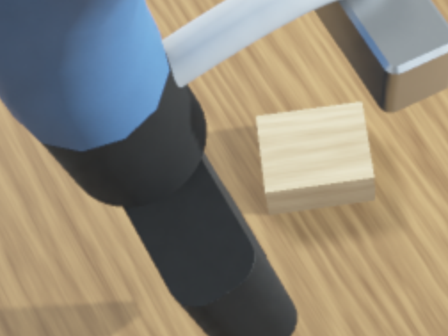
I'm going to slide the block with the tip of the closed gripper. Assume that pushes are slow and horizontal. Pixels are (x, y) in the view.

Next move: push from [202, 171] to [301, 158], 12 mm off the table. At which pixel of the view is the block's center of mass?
[315, 158]

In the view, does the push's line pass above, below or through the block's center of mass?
Through it

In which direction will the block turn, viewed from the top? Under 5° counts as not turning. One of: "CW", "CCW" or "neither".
neither
